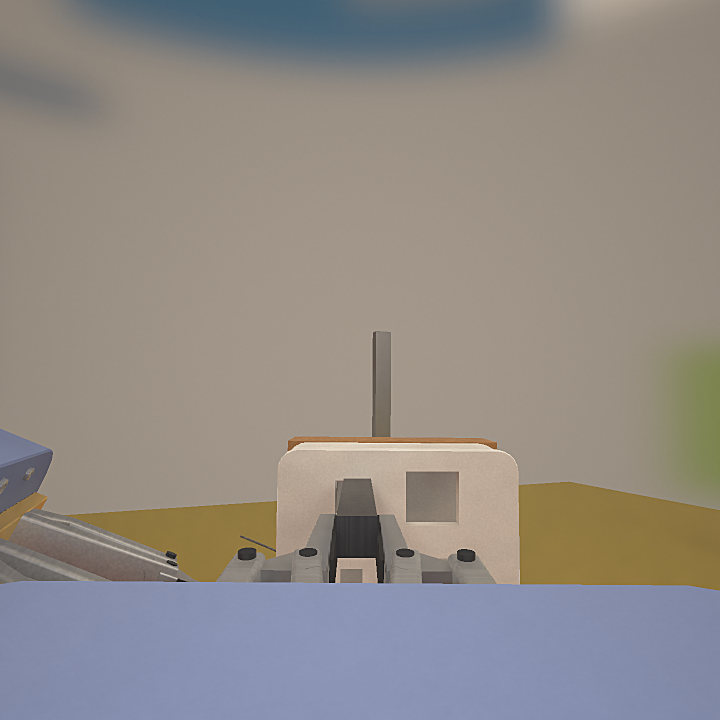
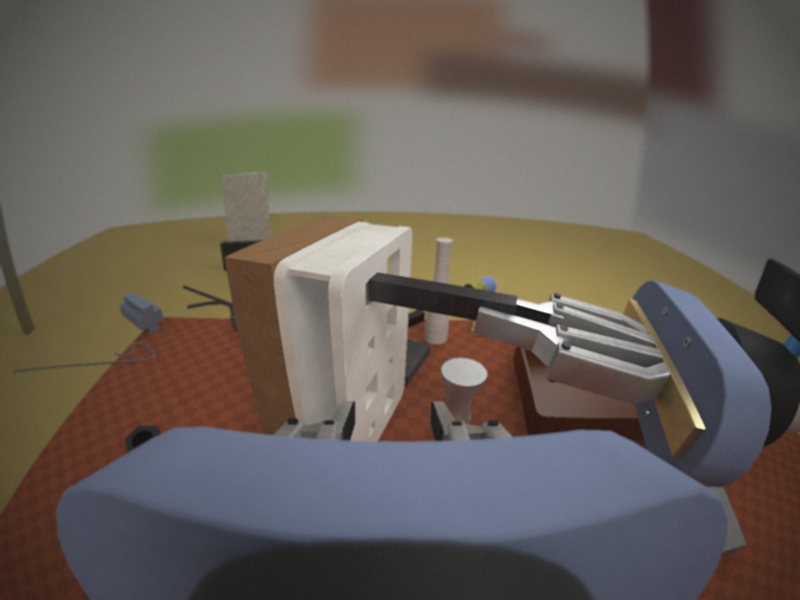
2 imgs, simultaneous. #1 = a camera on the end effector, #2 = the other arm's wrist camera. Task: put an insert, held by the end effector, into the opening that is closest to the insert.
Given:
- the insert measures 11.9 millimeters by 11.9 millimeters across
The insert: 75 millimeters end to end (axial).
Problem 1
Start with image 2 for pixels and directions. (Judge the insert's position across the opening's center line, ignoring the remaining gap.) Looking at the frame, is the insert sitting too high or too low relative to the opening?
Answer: Too high

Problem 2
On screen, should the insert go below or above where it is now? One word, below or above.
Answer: below

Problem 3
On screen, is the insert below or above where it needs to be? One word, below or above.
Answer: above

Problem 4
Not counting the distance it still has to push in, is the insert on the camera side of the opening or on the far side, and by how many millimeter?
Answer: On the far side, 0.9 mm.
